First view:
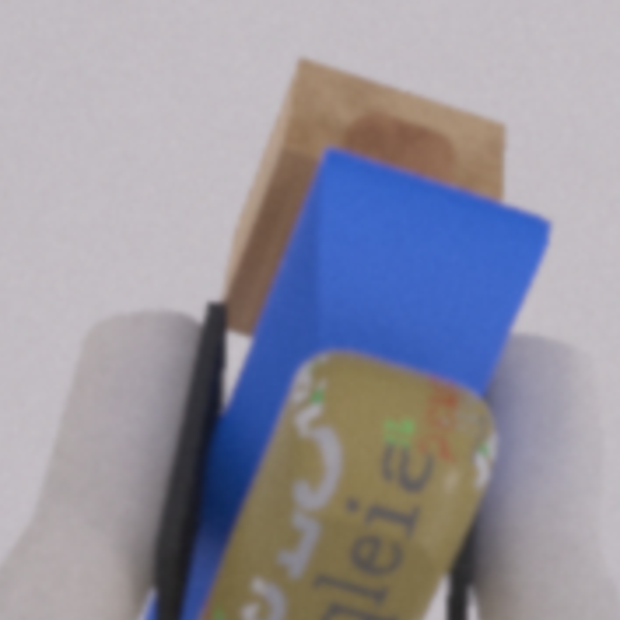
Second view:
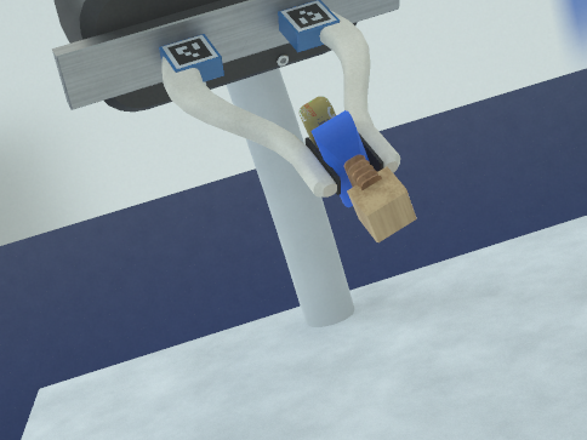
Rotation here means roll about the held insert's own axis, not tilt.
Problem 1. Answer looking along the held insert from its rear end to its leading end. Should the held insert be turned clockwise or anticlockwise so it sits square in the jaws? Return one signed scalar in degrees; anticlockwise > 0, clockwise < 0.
16
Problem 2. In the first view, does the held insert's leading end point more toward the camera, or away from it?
Away
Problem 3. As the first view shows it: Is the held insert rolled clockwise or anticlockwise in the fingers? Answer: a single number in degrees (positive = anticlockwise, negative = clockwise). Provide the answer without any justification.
-16
